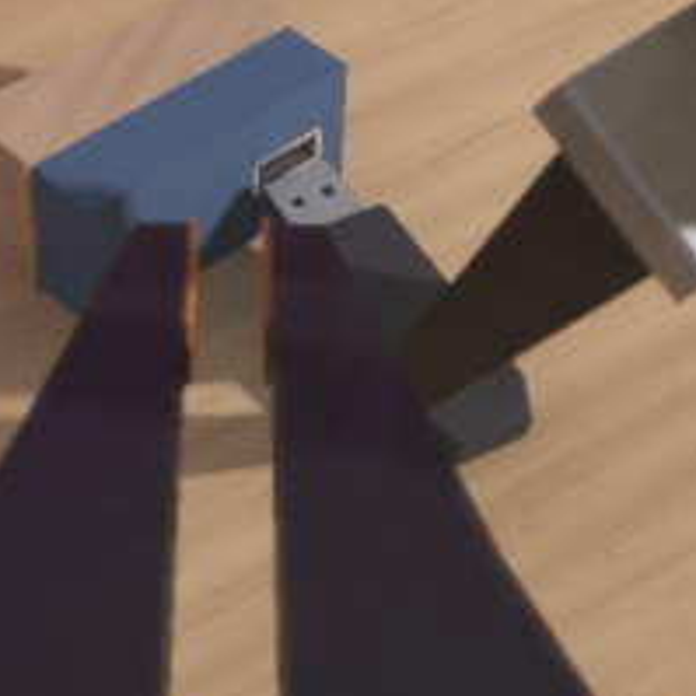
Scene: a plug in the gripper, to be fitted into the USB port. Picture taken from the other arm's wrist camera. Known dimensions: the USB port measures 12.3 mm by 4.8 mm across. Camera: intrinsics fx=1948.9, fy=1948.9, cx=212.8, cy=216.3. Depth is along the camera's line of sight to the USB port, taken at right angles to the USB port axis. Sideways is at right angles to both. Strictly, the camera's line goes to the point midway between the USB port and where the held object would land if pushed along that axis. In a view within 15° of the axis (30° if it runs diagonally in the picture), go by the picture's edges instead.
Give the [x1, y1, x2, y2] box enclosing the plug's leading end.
[257, 159, 327, 203]
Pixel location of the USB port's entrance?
(287, 162)
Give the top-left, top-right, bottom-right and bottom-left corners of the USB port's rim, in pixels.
(258, 167), (316, 133), (315, 156), (257, 190)
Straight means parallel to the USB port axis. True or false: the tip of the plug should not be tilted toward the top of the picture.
True
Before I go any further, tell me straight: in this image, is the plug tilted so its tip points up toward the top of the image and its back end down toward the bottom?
Yes
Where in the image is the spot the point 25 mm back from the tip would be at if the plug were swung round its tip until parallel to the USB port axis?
(408, 266)
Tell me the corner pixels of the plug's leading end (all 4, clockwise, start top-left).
(260, 184), (327, 159), (323, 179), (257, 203)
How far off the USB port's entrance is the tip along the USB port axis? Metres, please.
0.0037 m
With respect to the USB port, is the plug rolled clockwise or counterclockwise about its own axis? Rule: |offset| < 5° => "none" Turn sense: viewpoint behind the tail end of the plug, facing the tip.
none
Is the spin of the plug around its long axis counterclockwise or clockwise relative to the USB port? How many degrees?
1° clockwise
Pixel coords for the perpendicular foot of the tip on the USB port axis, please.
(303, 173)
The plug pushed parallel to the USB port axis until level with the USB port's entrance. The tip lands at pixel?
(275, 169)
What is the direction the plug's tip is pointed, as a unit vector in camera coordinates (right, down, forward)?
[-0.50, -0.68, 0.54]
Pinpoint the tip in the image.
(292, 181)
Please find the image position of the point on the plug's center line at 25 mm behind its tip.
(380, 295)
